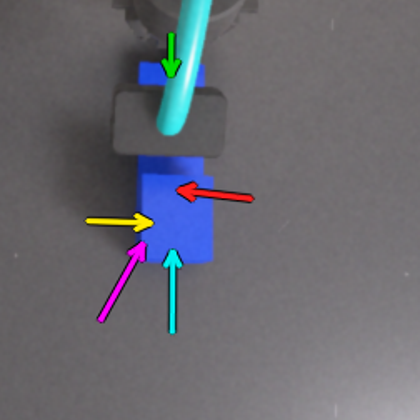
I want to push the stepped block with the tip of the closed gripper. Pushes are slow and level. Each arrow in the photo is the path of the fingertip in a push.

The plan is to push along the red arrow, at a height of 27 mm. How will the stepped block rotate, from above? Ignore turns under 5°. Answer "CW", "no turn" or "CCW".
no turn
